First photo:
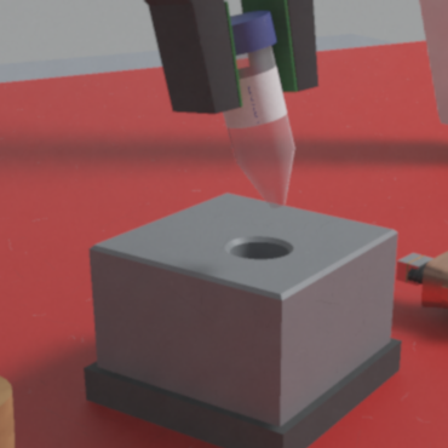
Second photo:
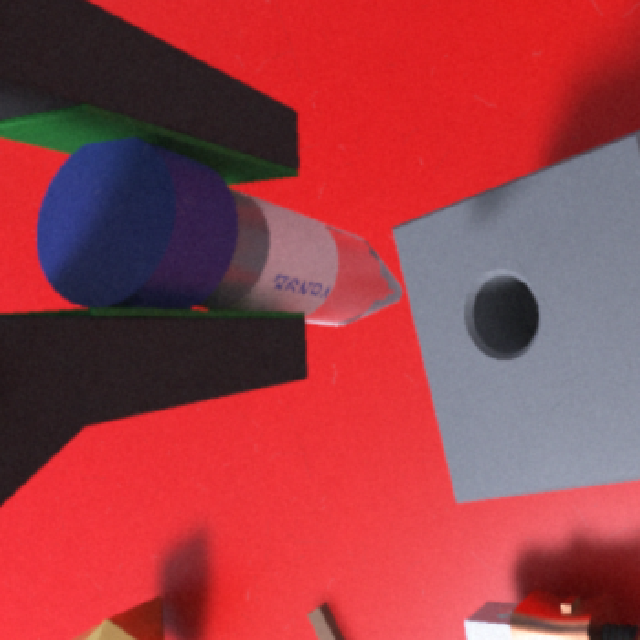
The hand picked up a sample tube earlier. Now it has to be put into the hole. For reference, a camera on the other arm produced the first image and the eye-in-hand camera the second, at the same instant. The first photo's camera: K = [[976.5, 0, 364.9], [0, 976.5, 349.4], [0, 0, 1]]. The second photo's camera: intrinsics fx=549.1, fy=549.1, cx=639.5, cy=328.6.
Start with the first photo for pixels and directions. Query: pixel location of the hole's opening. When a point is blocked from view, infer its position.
(259, 247)
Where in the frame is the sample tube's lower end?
(277, 205)
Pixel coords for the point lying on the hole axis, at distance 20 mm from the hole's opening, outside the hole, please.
(259, 181)
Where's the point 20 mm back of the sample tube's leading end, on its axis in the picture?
(260, 135)
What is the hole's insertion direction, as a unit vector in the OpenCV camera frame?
[-0.05, 0.90, 0.43]
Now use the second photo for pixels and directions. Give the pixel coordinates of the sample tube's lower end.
(393, 292)
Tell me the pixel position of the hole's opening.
(501, 315)
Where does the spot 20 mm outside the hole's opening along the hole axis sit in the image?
(436, 321)
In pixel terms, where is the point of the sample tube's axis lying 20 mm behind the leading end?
(315, 273)
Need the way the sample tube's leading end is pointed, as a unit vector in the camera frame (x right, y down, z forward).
[0.20, 0.10, 0.97]
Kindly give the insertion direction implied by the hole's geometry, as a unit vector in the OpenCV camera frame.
[0.37, -0.08, 0.93]
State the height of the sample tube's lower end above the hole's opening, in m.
0.0171
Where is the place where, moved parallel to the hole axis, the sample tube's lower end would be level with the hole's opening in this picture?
(452, 291)
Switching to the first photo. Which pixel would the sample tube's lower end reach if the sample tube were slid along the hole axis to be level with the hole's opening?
(277, 263)
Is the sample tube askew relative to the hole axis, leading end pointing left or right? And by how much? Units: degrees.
14° right
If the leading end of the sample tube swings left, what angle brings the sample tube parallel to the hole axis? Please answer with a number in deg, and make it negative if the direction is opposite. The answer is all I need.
14
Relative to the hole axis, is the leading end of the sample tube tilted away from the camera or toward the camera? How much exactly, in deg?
0°
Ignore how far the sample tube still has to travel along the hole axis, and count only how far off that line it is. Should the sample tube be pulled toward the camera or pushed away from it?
pushed
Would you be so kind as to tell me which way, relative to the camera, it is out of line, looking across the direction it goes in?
Toward the camera
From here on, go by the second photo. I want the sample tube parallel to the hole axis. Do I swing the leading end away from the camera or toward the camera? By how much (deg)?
10° toward
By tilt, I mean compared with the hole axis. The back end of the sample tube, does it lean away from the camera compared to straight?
No
